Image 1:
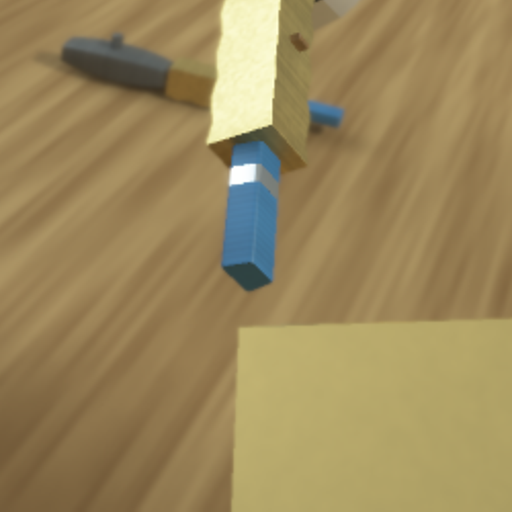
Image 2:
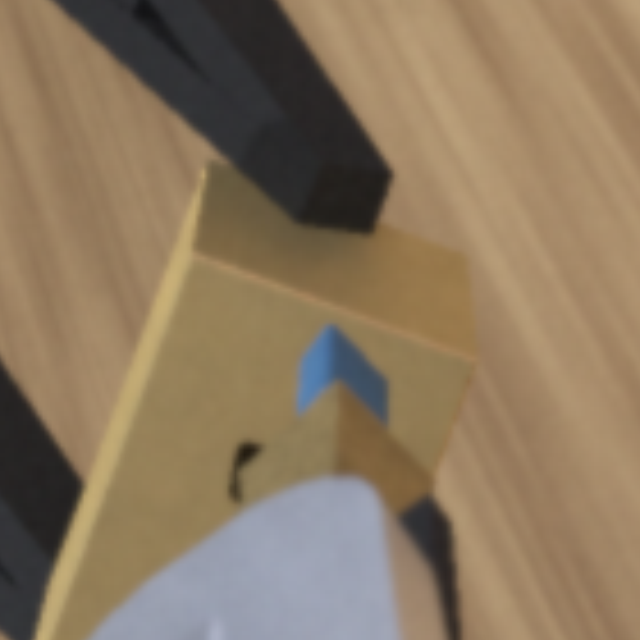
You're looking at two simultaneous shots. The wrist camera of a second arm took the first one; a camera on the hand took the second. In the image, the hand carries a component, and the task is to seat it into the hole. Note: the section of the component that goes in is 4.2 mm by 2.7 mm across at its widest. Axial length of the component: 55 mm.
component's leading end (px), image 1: (248, 276)
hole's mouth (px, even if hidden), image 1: (382, 378)
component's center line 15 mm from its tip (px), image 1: (260, 121)
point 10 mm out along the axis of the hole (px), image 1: (376, 256)
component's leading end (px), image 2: (341, 369)
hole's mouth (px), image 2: (272, 483)
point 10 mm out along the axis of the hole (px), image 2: (265, 571)
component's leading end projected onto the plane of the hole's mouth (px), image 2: (343, 305)
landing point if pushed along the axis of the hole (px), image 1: (244, 383)

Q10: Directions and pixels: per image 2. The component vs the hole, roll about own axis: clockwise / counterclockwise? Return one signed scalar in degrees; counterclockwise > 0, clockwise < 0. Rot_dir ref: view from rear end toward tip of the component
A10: -26

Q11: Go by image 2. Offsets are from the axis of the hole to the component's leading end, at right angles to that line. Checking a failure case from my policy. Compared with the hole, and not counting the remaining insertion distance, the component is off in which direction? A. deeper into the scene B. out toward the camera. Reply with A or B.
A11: B

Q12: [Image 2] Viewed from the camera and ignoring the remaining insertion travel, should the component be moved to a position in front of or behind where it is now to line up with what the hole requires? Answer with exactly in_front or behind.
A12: behind

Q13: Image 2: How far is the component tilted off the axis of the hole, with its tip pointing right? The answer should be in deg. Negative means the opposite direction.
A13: 0

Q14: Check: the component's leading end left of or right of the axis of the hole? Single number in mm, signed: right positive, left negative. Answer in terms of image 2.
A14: 3.1

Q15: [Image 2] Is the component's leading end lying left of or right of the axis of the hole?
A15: right

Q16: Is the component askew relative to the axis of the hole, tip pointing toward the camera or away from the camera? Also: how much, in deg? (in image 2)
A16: 2° toward

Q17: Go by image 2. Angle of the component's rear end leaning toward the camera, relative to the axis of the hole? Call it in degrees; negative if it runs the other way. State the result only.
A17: -2
